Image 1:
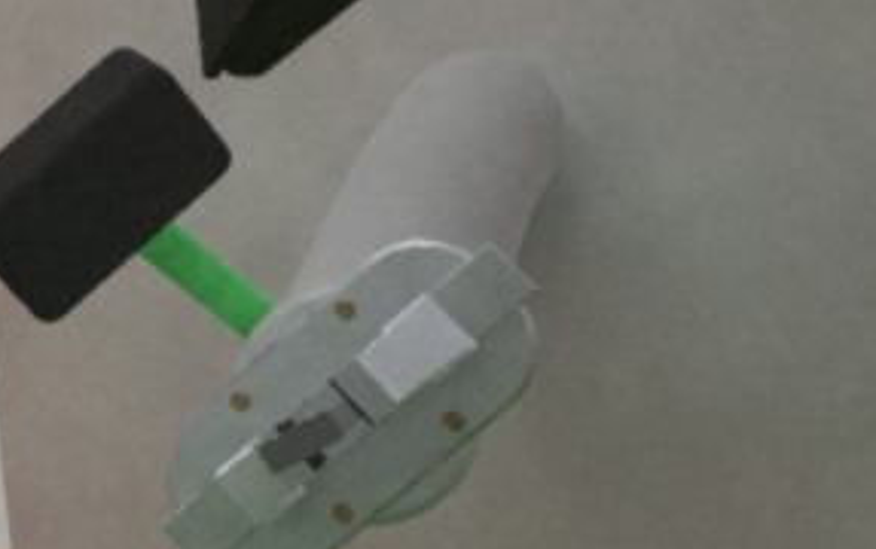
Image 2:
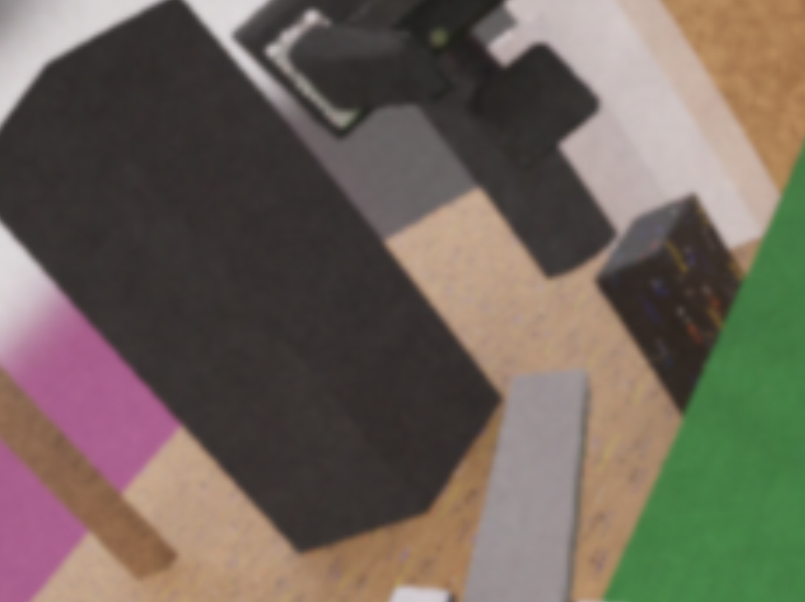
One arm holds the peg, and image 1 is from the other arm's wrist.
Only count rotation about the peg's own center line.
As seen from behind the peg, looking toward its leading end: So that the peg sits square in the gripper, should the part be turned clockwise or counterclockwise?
clockwise
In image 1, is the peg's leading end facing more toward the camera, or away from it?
toward
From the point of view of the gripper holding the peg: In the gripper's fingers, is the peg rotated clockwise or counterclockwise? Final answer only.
counterclockwise
